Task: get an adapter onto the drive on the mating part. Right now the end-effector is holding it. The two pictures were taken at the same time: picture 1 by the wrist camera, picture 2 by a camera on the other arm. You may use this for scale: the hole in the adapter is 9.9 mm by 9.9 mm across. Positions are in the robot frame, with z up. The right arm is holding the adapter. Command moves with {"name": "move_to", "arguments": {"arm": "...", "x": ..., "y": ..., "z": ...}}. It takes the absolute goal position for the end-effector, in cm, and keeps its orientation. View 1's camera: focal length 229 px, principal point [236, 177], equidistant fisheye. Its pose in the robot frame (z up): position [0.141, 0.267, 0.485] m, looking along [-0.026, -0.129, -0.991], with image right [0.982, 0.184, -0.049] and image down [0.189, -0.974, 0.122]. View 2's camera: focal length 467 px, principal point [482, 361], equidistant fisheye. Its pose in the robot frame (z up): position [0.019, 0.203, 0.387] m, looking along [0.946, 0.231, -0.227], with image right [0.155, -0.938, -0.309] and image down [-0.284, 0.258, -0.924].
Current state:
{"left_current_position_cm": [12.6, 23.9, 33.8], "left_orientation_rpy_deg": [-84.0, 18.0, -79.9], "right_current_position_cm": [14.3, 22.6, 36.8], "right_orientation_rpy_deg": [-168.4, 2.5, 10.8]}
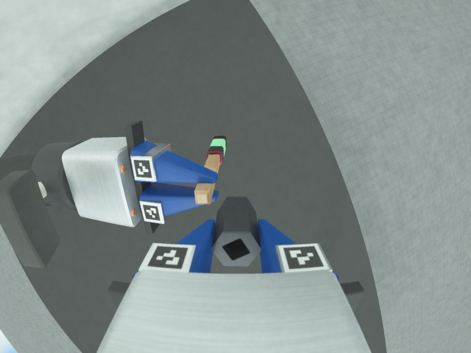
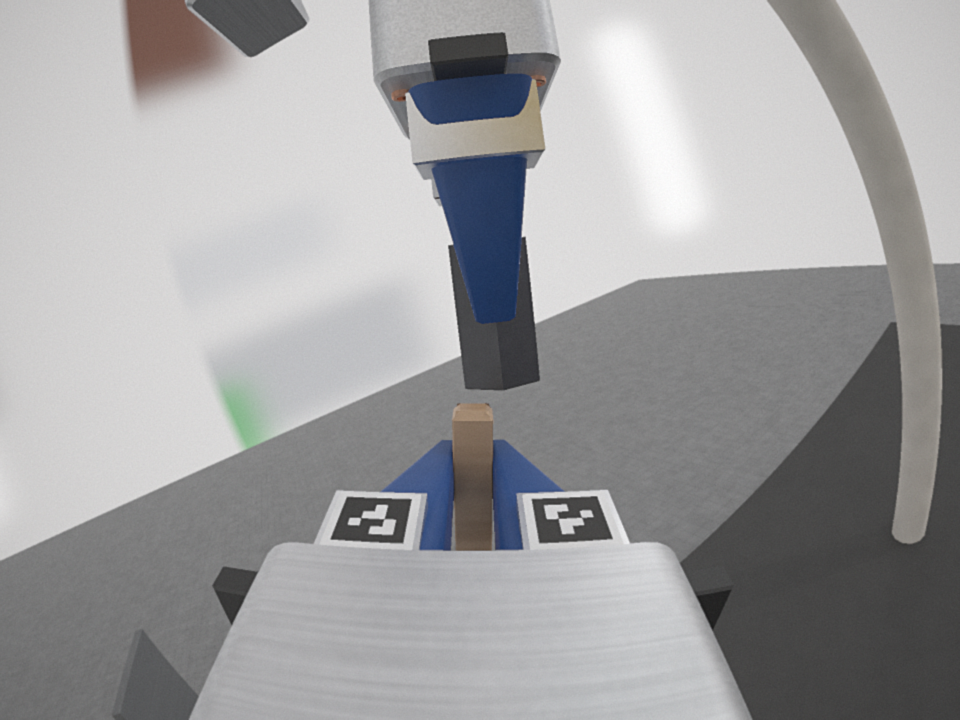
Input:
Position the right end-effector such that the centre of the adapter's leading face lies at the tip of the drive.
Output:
{"name": "move_to", "arguments": {"arm": "right", "x": 12.1, "y": 23.0, "z": 37.0}}
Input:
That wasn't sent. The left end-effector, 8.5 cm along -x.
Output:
{"name": "move_to", "arguments": {"arm": "left", "x": 4.1, "y": 23.9, "z": 33.8}}
